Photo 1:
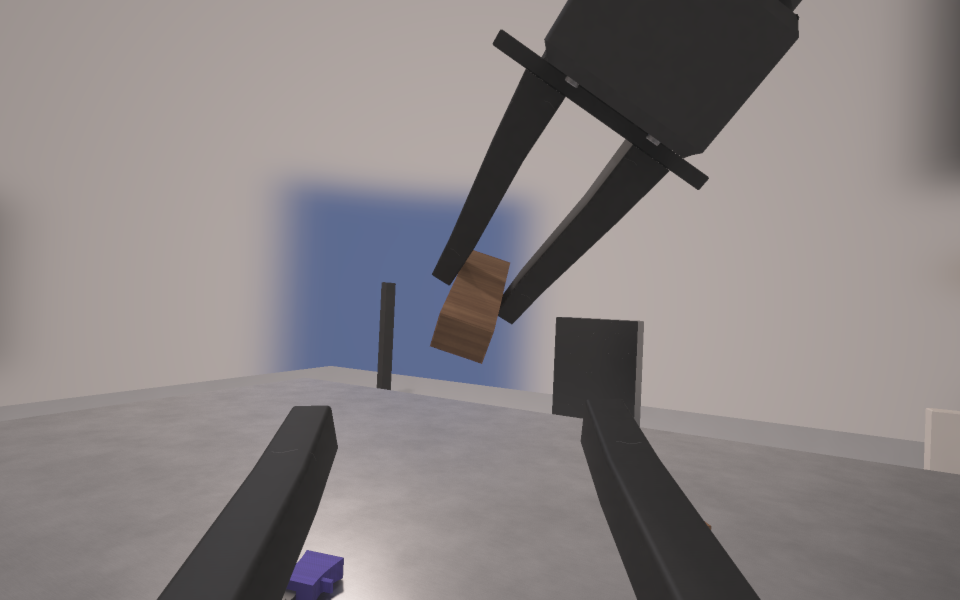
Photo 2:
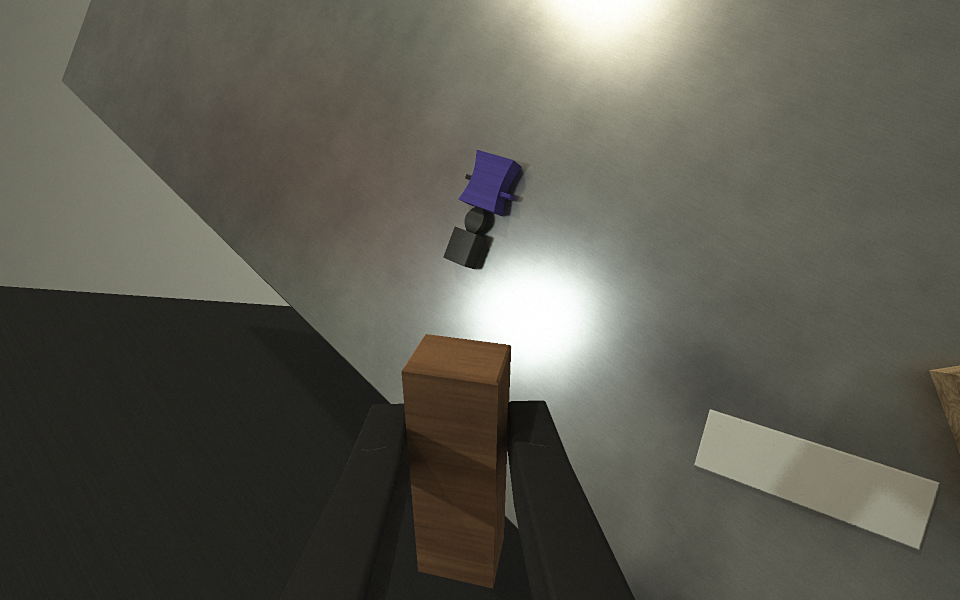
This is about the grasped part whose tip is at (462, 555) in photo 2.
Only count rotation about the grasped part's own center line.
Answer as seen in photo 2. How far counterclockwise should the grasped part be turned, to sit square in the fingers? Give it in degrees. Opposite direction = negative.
15.0
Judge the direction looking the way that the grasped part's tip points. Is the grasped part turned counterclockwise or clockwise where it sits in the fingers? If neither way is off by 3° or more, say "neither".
Clockwise
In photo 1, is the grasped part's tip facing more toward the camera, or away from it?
Toward
